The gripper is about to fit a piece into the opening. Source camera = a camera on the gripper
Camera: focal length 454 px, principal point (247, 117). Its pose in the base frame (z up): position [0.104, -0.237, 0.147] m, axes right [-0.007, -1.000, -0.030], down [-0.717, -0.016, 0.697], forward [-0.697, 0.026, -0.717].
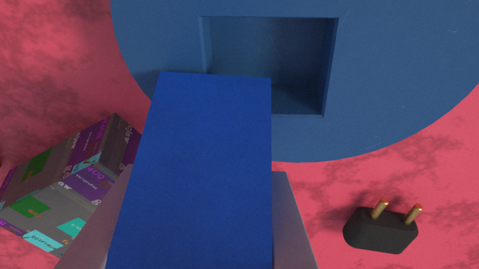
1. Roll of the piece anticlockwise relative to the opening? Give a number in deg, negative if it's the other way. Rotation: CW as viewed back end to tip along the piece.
-3
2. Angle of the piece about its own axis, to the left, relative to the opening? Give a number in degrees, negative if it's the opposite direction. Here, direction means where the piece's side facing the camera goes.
-3
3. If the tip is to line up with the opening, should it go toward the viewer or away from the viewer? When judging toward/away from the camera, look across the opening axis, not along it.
toward
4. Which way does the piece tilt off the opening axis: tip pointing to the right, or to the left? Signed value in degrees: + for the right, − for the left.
0
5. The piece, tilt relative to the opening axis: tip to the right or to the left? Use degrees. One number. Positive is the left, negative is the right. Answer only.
0
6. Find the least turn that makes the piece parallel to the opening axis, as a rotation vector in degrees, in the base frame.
[0, -1, 0]
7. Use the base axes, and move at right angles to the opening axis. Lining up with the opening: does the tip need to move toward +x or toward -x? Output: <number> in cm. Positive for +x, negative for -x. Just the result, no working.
1.96
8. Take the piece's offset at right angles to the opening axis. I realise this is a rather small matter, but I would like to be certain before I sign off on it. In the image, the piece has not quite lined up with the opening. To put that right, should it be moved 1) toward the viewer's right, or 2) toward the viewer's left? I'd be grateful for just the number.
1
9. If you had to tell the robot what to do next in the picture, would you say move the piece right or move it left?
I'd say move it right.
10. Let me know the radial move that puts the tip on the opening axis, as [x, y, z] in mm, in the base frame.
[19.6, -19.0, 0.0]
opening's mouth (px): (266, 72)
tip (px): (215, 115)
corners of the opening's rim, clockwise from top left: (201, 18), (335, 20), (321, 116), (210, 114)
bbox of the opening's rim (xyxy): [201, 18, 335, 116]
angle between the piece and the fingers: 13°
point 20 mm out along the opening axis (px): (266, 110)
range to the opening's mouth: 16.1 cm
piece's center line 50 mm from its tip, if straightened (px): (202, 229)
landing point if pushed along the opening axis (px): (216, 111)
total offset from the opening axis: 2.73 cm
